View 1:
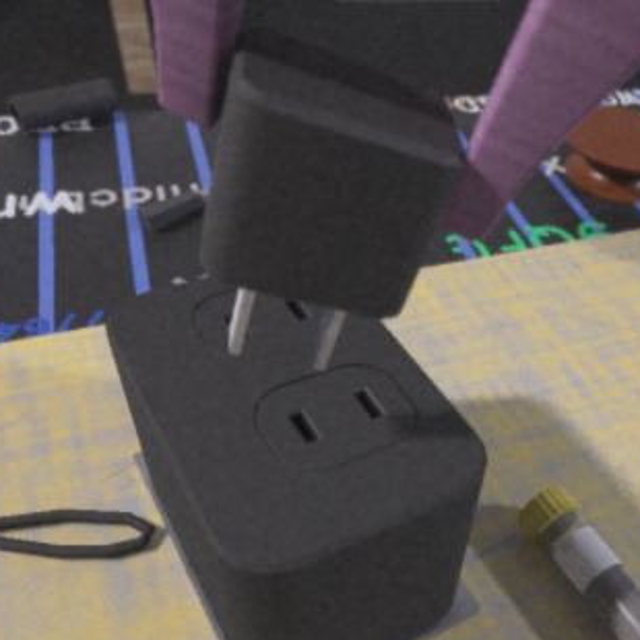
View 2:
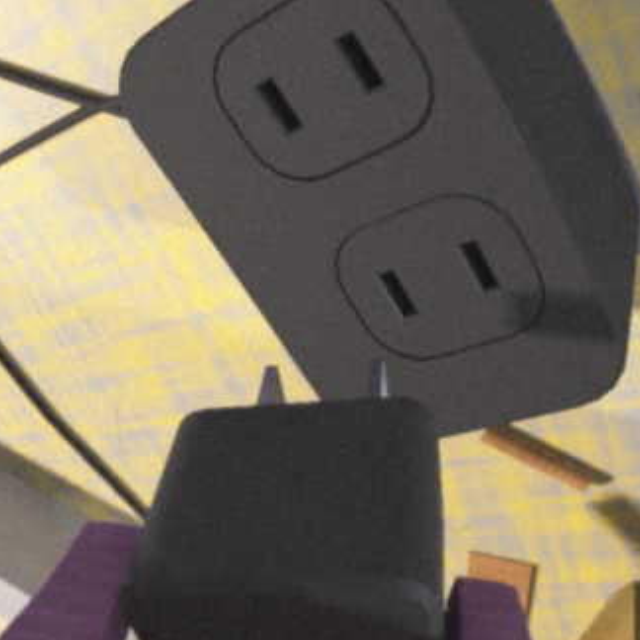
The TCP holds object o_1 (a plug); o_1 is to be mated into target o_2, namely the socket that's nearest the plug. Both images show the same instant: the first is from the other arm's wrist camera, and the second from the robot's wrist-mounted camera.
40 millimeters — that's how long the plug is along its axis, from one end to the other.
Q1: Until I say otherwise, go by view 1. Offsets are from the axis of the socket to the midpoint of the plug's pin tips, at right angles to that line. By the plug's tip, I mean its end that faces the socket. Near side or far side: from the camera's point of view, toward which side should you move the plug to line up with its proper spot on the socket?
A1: Far side
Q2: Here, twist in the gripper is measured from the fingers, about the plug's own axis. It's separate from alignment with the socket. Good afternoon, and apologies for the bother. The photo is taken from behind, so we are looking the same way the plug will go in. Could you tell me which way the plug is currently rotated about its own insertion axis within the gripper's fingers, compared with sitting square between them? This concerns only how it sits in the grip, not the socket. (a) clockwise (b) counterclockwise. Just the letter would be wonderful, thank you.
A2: b
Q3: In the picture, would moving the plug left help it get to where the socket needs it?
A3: No
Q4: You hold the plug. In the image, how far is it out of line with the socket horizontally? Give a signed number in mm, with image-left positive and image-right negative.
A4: +9 mm
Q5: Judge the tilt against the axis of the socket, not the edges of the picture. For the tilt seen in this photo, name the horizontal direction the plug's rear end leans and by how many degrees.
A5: Right, 16.0°
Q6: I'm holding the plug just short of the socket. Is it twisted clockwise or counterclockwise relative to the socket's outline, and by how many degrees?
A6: Clockwise, 24.1 degrees.
